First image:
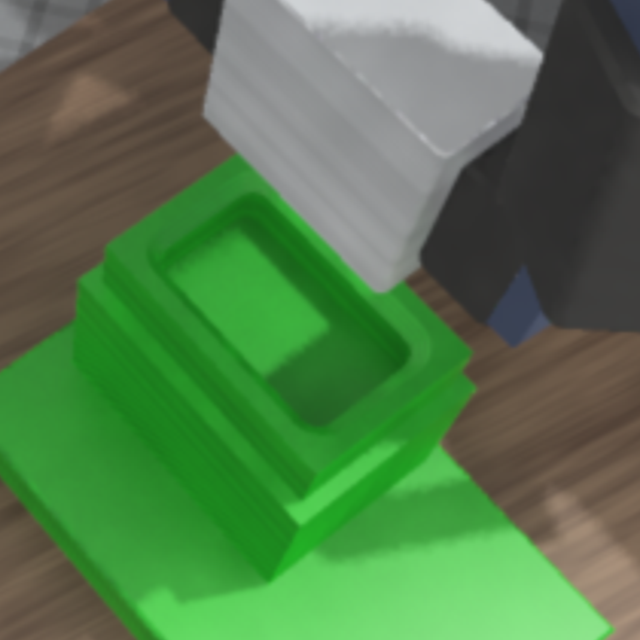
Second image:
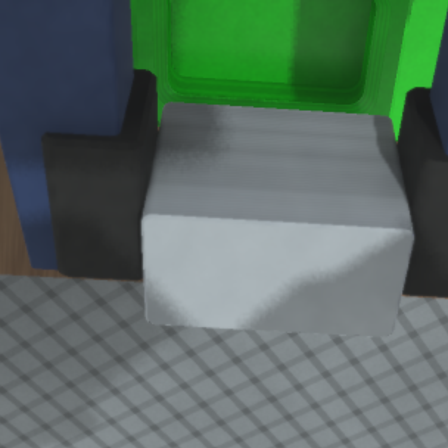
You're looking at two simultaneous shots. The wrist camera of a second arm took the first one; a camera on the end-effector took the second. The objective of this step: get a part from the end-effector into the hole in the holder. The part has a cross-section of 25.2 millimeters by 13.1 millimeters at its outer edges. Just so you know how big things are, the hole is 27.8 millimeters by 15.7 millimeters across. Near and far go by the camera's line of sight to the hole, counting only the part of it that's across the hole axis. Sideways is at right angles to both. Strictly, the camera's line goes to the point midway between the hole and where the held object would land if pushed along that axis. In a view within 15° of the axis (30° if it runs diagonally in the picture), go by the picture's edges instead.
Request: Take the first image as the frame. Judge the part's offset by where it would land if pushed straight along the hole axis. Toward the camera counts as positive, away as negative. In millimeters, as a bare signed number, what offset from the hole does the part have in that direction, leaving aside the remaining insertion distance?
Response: 0.9
